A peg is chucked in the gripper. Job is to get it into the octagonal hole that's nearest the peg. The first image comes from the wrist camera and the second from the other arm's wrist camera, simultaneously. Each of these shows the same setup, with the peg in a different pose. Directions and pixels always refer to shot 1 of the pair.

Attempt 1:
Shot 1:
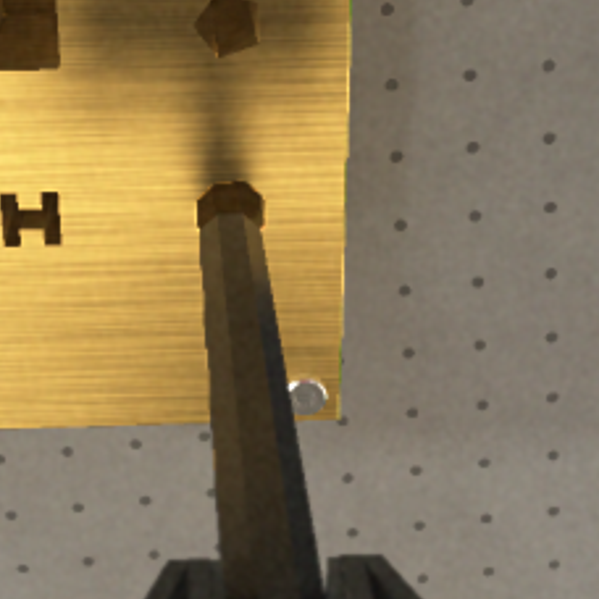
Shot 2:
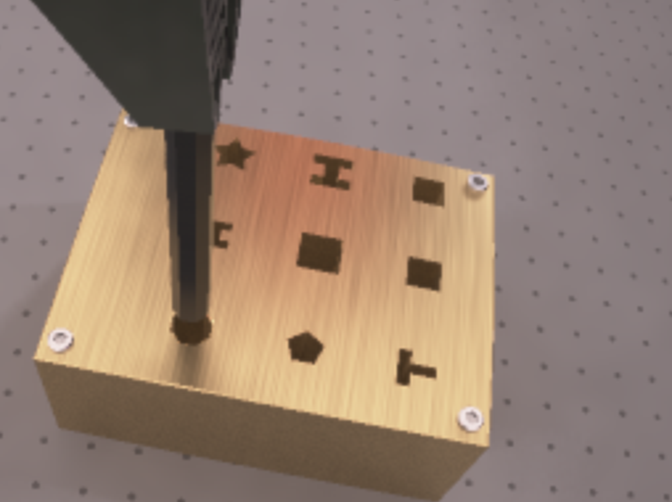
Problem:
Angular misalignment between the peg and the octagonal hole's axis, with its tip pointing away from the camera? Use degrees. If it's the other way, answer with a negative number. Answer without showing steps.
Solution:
0

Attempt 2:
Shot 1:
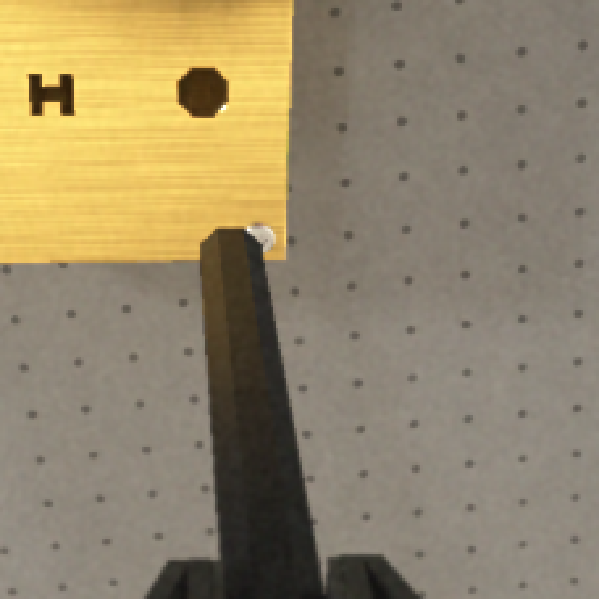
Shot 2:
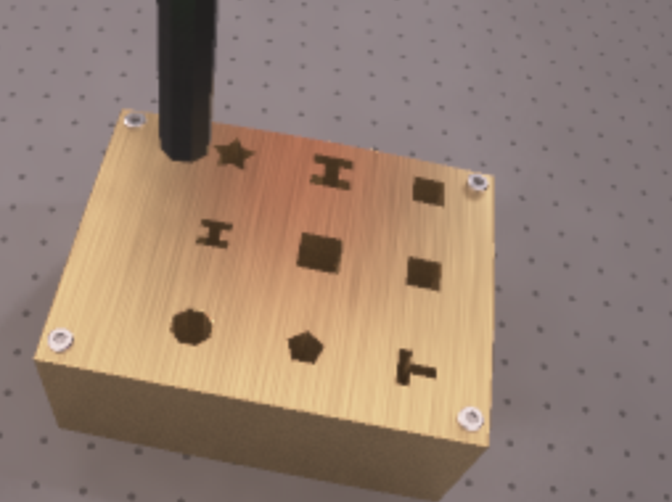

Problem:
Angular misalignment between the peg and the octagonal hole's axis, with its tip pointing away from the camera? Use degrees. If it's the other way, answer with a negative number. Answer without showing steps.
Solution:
1
